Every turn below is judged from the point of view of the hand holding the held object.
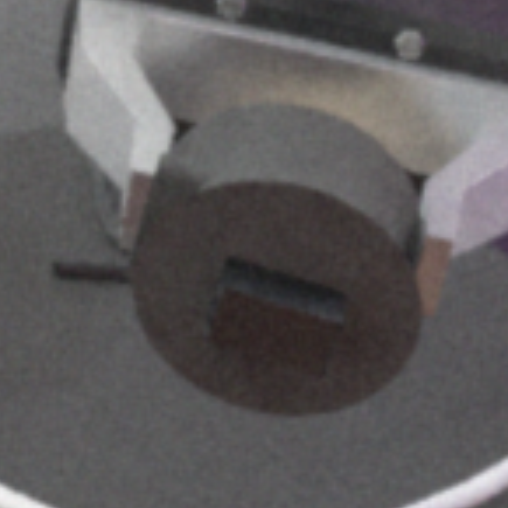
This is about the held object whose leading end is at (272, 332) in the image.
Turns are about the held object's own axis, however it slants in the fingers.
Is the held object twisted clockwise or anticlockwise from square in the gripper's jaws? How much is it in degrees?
anticlockwise, 6°

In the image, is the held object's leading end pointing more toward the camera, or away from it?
toward

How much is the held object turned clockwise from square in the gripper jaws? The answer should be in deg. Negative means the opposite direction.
-6
